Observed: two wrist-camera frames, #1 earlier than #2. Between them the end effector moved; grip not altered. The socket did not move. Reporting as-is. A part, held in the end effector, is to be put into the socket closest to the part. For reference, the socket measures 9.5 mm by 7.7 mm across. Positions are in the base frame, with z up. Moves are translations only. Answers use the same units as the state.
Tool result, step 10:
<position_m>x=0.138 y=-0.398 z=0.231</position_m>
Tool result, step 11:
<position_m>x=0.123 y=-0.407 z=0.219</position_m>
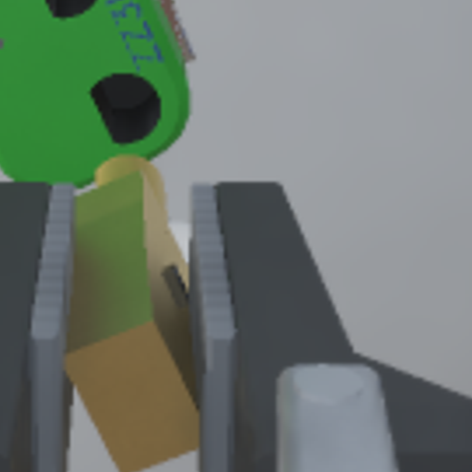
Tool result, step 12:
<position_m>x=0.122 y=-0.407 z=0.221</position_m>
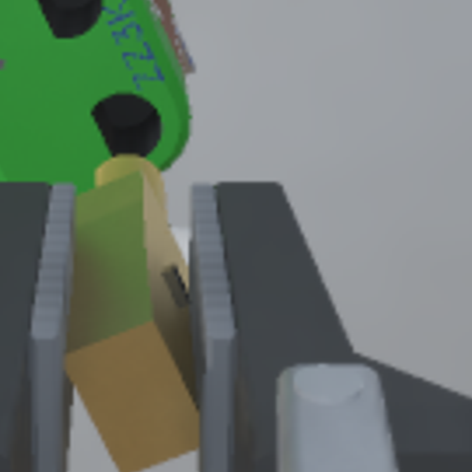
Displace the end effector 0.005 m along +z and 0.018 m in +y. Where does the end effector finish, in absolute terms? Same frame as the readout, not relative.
x=0.122 y=-0.389 z=0.226
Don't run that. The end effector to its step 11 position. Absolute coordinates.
x=0.123 y=-0.407 z=0.219
